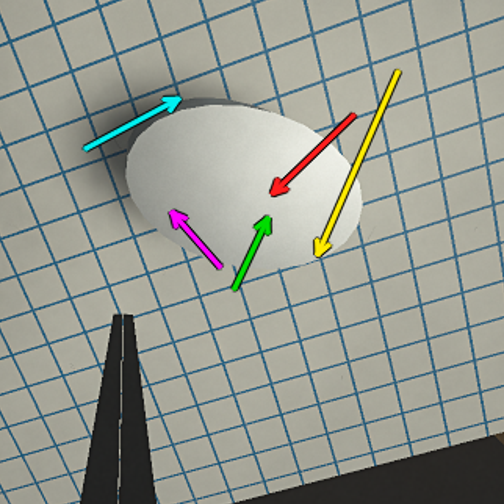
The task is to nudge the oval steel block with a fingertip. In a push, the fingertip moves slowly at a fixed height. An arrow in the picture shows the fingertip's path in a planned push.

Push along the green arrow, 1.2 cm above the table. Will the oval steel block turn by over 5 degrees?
Yes
